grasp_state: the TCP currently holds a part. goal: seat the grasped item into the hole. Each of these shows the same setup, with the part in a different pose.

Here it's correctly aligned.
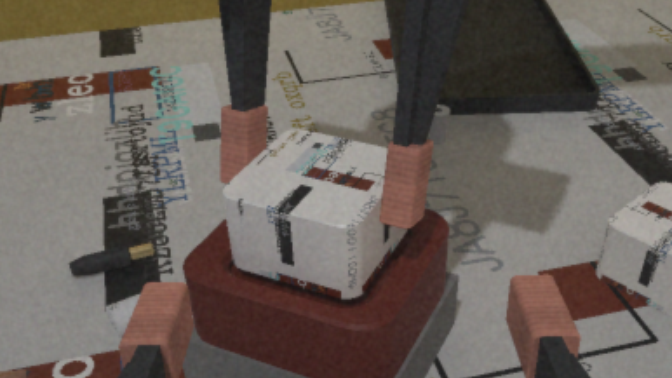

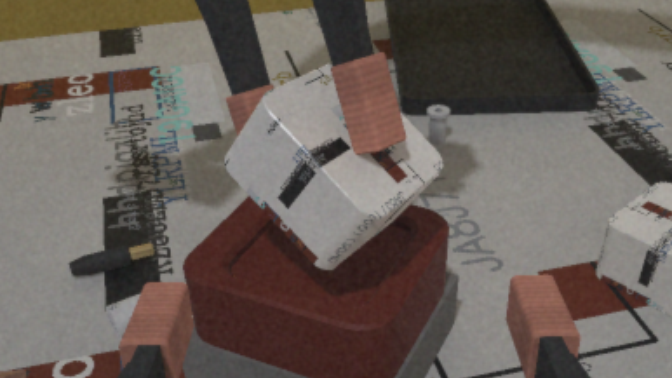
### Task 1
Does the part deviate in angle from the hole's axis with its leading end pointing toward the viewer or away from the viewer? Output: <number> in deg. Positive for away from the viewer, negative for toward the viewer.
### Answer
17
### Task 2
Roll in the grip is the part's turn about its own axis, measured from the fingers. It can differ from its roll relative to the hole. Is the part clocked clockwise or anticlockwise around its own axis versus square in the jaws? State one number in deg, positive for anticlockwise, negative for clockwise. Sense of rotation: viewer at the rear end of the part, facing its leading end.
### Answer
13
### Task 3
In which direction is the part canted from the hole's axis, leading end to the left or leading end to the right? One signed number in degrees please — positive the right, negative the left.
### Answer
-31
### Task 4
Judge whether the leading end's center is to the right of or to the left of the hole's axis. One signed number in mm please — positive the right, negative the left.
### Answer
-1.6
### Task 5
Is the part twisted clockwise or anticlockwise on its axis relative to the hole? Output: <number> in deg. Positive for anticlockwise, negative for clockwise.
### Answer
-9
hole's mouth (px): (322, 244)
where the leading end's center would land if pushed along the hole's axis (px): (318, 249)
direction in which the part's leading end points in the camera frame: [-0.52, 0.49, 0.70]
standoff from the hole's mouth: 24.0 mm

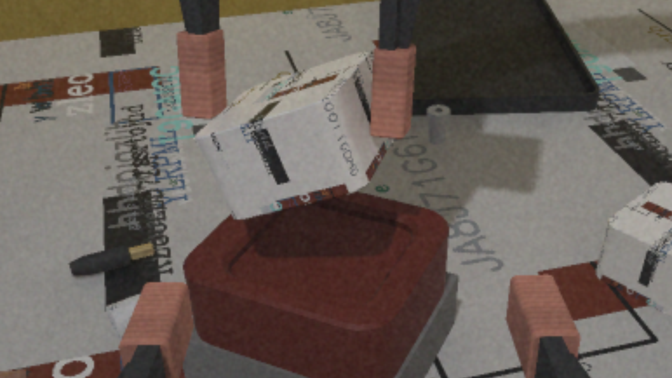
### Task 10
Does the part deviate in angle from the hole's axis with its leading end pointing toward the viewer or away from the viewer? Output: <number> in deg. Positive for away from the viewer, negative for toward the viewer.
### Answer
-13
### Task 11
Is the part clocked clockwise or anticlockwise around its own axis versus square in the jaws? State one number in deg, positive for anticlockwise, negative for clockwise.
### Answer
-1
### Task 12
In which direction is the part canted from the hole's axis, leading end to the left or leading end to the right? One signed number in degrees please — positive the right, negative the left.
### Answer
19
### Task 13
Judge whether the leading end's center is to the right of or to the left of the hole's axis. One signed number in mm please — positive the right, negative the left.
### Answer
-0.4
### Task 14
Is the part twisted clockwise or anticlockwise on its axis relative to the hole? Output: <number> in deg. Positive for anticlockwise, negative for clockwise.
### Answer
11
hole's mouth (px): (322, 244)
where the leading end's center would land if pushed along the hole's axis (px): (321, 238)
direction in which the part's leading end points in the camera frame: [0.35, 0.82, 0.46]
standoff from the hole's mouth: 25.7 mm

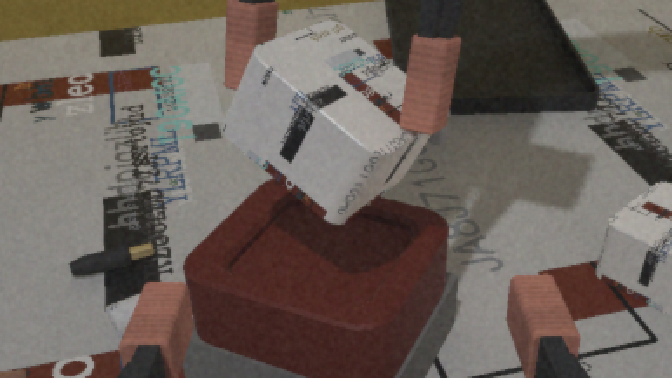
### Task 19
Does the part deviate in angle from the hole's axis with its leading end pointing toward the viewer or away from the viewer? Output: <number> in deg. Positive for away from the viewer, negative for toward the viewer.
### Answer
9
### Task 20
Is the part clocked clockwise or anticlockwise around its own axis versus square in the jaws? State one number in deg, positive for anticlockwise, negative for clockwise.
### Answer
-5
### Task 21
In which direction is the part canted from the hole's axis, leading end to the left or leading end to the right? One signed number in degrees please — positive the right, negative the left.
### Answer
-26
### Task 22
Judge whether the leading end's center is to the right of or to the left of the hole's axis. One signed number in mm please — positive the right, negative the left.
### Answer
-0.2
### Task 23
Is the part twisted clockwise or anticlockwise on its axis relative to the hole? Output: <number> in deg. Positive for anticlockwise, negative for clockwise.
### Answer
-6
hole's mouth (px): (322, 244)
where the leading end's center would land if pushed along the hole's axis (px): (322, 244)
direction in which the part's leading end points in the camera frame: [-0.44, 0.61, 0.66]
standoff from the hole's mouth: 35.2 mm

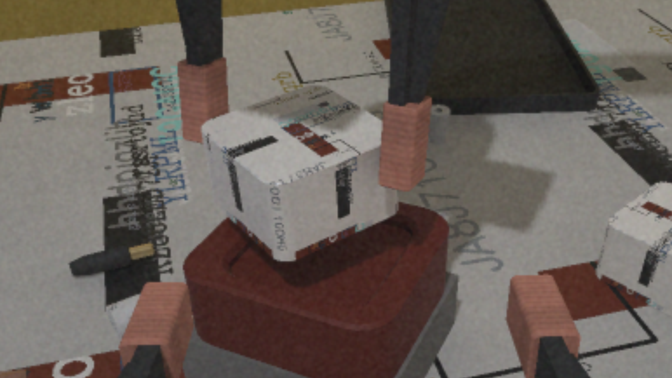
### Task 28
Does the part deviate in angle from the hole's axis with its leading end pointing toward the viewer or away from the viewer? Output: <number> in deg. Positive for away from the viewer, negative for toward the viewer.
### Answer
0
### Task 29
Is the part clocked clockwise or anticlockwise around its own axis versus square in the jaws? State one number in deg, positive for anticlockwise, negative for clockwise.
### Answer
-29
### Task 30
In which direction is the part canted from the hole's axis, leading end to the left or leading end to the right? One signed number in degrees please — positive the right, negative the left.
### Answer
1
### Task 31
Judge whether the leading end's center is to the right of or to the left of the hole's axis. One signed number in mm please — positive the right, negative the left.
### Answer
-5.0
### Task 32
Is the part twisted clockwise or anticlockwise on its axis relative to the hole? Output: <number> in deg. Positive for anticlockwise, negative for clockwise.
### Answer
-29
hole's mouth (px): (322, 244)
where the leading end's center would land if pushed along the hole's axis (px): (307, 239)
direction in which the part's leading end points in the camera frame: [0.03, 0.75, 0.66]
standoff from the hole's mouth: 14.2 mm

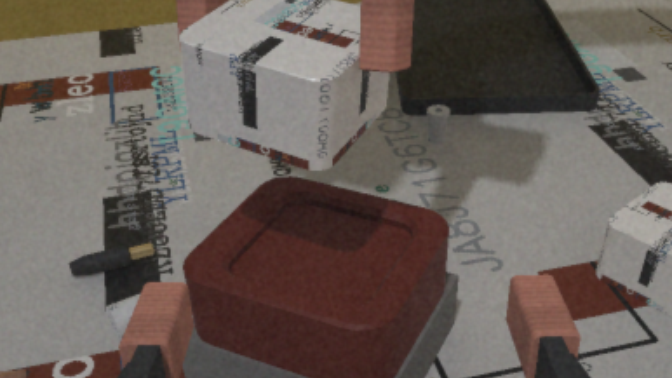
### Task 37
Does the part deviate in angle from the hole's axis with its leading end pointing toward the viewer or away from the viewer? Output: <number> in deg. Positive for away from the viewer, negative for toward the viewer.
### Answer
4
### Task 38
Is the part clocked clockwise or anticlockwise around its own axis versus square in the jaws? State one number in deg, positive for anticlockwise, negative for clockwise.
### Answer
0
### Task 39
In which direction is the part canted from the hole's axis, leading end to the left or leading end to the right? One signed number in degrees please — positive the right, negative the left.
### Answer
-4
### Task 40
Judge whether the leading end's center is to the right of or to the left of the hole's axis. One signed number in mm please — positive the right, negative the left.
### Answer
-7.5
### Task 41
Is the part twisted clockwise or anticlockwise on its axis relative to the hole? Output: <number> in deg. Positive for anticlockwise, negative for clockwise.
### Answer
0
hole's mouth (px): (322, 244)
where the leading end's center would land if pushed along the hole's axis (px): (300, 238)
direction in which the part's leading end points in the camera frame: [-0.07, 0.72, 0.69]
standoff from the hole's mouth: 46.6 mm

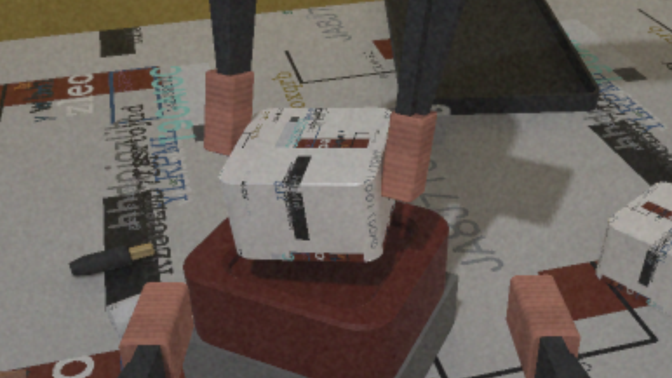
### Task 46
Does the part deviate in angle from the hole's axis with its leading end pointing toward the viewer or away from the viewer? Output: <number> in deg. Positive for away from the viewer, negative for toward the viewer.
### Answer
-1
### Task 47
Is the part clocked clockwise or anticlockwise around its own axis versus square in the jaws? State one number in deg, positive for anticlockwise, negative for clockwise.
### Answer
15
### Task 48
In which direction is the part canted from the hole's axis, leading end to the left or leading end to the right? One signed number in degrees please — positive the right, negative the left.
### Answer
4
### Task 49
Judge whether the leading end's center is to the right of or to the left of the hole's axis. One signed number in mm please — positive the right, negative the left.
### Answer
-0.1
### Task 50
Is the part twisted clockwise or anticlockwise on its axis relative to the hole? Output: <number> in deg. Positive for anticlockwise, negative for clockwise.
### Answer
15
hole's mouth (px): (322, 244)
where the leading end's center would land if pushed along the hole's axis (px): (322, 244)
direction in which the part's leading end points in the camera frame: [0.09, 0.76, 0.64]
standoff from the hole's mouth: 11.1 mm

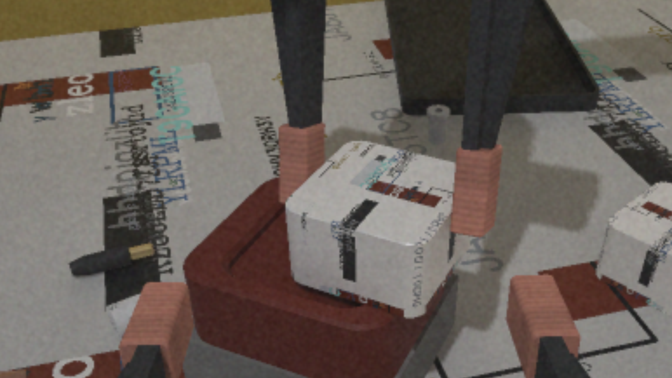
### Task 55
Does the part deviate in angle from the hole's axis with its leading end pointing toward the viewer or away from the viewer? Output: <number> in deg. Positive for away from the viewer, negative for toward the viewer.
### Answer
0
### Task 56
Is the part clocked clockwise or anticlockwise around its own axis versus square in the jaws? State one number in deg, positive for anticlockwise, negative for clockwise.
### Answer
-2
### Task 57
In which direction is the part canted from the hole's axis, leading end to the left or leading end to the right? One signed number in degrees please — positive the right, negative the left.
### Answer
0
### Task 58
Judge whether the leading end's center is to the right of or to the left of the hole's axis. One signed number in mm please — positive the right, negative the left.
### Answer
20.2
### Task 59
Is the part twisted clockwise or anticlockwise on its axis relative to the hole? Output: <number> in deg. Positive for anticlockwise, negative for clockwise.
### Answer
-2
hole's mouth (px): (322, 244)
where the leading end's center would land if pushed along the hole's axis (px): (382, 259)
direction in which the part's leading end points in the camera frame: [0.01, 0.76, 0.65]
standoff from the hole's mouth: 0.1 mm
